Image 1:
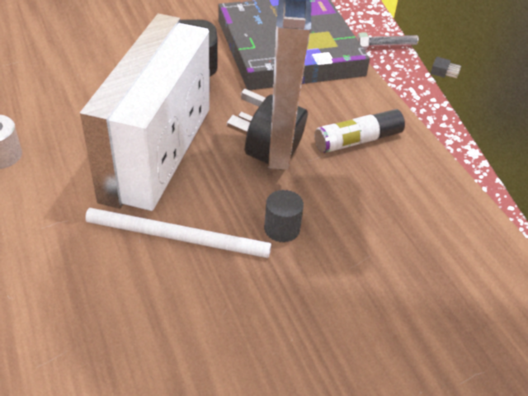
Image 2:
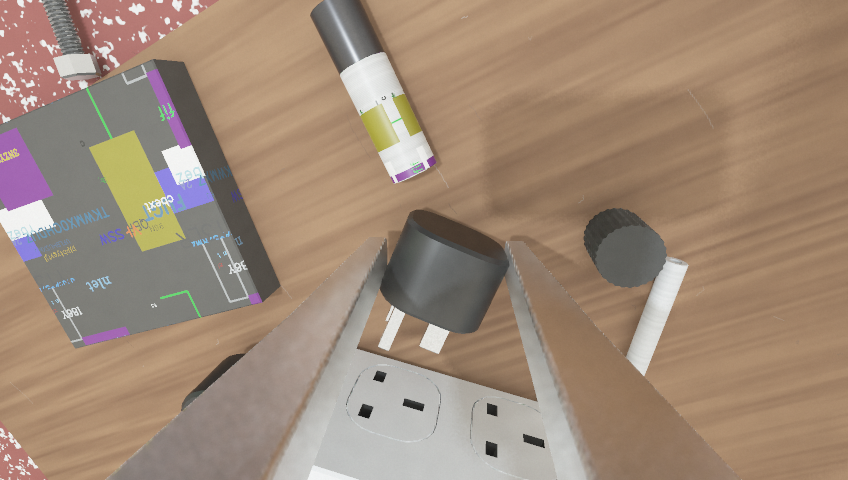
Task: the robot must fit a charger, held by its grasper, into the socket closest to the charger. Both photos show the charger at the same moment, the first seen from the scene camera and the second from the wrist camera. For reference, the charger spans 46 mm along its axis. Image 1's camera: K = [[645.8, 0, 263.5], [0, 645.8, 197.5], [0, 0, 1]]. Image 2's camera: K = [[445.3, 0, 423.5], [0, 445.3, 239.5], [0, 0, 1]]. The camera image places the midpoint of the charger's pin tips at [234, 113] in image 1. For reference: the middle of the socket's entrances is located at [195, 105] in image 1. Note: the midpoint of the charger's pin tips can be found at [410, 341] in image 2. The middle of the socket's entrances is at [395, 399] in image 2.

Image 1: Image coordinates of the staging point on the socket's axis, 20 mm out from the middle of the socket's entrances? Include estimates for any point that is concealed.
[222, 111]
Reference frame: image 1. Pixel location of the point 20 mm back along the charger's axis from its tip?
[260, 125]
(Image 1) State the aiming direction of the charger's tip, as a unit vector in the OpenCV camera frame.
[-0.89, -0.41, 0.17]
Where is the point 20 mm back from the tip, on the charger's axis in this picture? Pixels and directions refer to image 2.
[431, 296]
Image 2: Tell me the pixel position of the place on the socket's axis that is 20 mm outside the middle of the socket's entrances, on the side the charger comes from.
[406, 358]
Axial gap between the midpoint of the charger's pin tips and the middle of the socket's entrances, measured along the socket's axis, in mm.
28.2 mm
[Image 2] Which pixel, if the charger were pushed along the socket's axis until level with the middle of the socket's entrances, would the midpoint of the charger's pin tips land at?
[395, 399]
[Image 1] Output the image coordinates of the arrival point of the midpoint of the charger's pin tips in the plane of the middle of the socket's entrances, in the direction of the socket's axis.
[195, 105]
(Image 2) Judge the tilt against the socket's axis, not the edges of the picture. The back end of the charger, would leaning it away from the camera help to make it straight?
No
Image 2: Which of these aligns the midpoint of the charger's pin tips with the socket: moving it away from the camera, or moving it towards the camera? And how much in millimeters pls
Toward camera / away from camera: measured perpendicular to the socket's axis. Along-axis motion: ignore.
0.0 mm
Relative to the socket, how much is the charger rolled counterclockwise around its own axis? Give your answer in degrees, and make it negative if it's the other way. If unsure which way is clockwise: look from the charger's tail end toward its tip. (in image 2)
5
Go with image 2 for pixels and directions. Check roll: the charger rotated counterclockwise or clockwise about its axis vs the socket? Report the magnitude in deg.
5° counterclockwise
